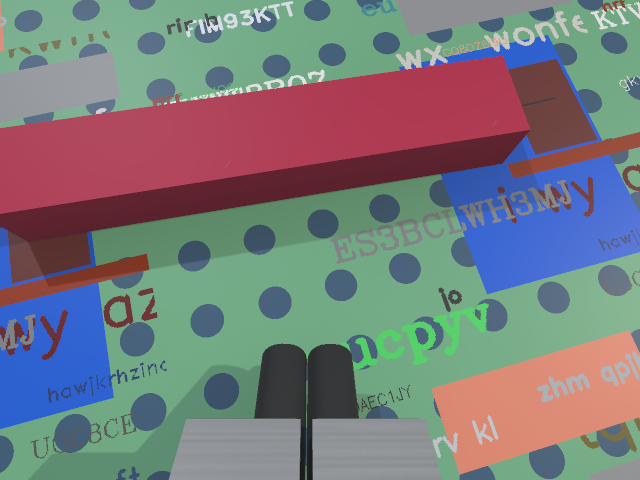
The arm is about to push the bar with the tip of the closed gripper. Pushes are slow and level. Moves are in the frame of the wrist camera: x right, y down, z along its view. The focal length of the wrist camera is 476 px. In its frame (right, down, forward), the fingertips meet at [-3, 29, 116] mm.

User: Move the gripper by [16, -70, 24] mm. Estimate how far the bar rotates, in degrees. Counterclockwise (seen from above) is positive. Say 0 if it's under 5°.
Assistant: 20
